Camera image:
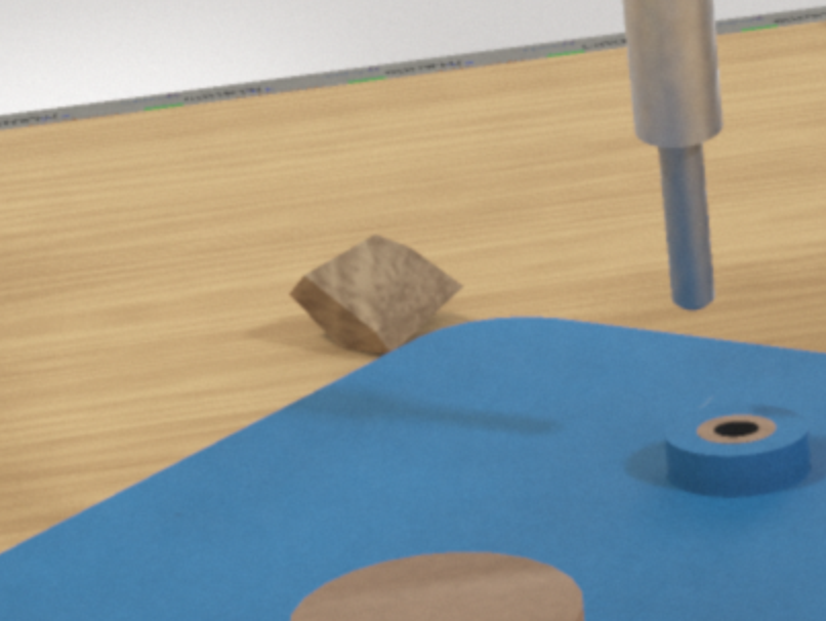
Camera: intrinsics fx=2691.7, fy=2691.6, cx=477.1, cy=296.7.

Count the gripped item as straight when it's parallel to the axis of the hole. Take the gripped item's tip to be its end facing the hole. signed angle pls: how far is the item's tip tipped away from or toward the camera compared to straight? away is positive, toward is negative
+12°
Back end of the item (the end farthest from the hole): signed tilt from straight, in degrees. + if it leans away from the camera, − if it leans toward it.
-12°
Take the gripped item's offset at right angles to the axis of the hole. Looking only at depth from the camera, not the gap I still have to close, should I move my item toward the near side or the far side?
Toward the near side.
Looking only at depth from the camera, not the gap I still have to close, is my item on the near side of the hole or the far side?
It's on the far side.
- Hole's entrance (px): (736, 429)
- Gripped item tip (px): (693, 302)
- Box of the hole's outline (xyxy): [713, 421, 759, 437]
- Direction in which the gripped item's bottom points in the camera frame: [0.11, 0.86, 0.49]
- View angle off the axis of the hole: 69 deg
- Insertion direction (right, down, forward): [0.09, 0.95, 0.30]
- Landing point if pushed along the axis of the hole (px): (701, 419)
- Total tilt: 12 deg
